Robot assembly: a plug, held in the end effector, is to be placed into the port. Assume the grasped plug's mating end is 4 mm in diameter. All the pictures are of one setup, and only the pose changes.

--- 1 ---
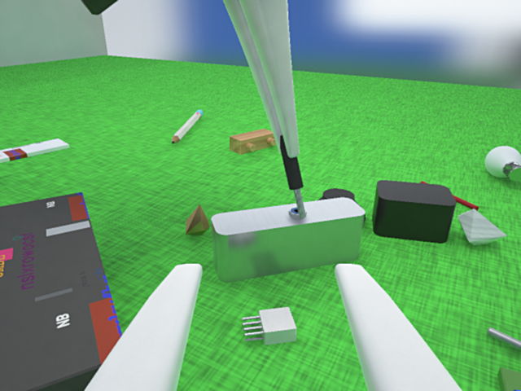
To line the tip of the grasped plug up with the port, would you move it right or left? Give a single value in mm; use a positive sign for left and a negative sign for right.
3.2
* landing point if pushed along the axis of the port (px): [302, 218]
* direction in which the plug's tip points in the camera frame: [0.23, 0.94, 0.24]
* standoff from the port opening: 0.6 mm

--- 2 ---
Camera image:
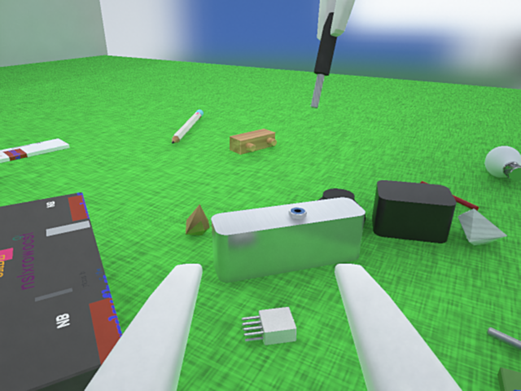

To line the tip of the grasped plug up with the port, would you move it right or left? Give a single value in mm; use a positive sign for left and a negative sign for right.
5.6
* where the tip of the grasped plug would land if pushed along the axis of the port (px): [307, 210]
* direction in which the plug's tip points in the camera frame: [-0.20, 0.97, 0.13]
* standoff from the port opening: 61.2 mm

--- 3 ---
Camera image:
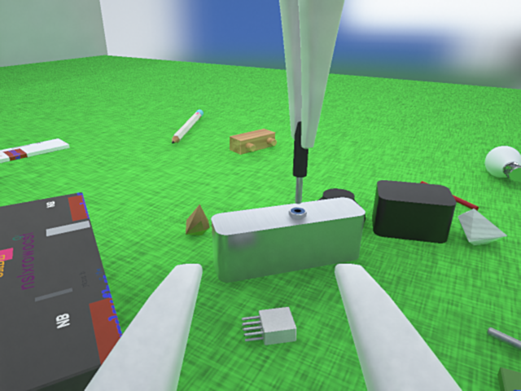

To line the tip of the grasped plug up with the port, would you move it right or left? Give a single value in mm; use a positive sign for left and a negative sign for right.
0.0
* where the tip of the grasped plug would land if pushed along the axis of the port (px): [297, 210]
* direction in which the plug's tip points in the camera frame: [-0.01, 0.90, 0.43]
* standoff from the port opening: 5.2 mm

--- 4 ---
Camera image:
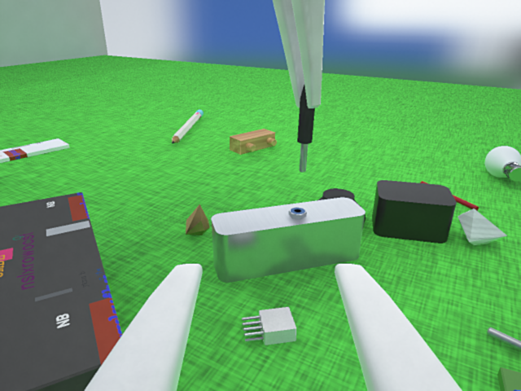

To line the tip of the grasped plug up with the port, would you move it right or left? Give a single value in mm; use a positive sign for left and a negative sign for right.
1.4
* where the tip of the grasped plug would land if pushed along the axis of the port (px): [300, 210]
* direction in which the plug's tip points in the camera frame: [-0.02, 0.88, 0.47]
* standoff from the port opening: 25.2 mm
